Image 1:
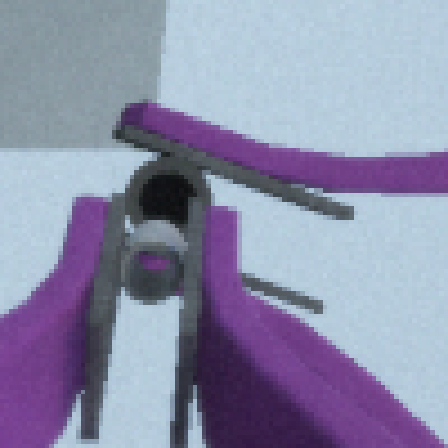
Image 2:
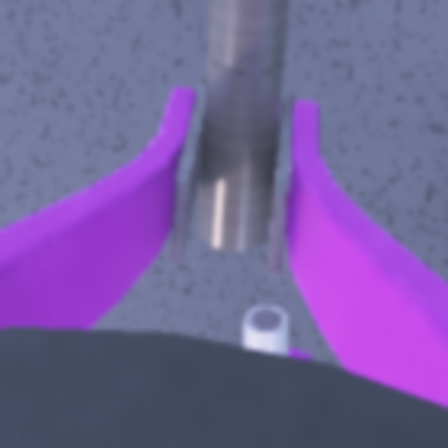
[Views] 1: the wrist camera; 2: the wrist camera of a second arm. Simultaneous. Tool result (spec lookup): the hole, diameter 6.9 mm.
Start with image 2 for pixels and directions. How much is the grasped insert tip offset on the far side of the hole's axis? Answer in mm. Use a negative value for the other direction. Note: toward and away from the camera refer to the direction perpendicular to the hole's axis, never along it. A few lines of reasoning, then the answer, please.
Leading end at [265, 319], hole at [234, 229]
Gap along the axis ≈ 14.6 mm
Pushed straight in, it lands at [272, 233]
Its miss has a component of 1.1 px nearer to the camera
Scale that way ≈ 3.98 px/mm
Offset = 1.1 / 3.98 = 0.3 mm
Answer: -0.3
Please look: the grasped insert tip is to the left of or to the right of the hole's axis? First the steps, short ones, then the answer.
Leading end at [265, 319], hole at [234, 229]
Gap along the axis ≈ 14.6 mm
Pushed straight in, it lands at [272, 233]
Its miss has a component of 38.7 px to the right
Scale that way ≈ 7.03 px/mm
Offset = 38.7 / 7.03 = 5.5 mm
Answer: right
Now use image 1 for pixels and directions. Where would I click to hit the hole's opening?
[168, 200]
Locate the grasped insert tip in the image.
[155, 248]
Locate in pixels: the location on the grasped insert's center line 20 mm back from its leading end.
[150, 270]
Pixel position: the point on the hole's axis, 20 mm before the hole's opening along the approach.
[172, 201]
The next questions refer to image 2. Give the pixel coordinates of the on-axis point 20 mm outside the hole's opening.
[226, 345]
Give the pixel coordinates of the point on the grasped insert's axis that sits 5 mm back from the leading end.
[266, 347]
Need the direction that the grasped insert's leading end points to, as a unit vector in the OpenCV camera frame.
[-0.03, -0.94, -0.34]
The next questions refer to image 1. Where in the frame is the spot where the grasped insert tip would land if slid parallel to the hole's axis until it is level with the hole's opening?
[154, 245]
